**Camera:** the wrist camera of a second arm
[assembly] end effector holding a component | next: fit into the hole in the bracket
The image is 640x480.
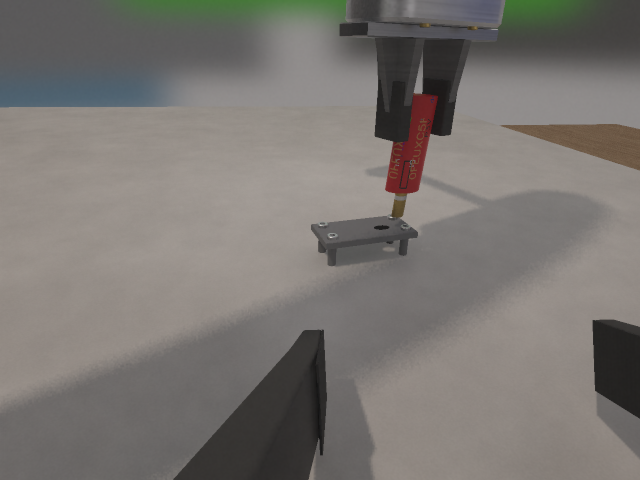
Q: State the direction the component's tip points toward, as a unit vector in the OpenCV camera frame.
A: [-0.10, 0.91, 0.41]
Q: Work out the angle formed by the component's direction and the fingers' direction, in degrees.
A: 5
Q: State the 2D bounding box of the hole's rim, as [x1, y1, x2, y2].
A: [373, 225, 389, 229]
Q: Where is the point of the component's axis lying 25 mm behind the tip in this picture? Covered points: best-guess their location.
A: [404, 175]
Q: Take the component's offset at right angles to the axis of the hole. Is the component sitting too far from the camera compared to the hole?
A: Yes
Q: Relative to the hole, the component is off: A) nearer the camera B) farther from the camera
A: B
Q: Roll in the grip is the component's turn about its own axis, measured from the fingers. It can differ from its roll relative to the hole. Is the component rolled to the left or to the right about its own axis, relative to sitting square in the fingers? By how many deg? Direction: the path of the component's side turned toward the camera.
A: Hard to tell from this view: probably between 15° left and 17° right. I'd look again from closer, or from another side.
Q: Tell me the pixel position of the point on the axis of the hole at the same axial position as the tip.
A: [382, 217]
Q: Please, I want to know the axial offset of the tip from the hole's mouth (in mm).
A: 6.7
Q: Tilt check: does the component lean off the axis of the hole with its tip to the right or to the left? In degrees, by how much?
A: 4° left
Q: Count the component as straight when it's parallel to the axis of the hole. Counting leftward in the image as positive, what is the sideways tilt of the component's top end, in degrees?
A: -4°
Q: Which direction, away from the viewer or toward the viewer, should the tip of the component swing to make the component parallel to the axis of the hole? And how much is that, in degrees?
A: 2° away
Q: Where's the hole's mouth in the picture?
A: [381, 227]
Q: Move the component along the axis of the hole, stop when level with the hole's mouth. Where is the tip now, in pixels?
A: [396, 226]
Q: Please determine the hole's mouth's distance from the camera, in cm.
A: 25.0 cm
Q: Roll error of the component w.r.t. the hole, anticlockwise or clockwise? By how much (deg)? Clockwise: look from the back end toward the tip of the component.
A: Hard to tell from this view: somewhere between 10° clockwise and 22° anticlockwise. I'd look again from closer, or from another side.
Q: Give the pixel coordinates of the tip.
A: [397, 215]
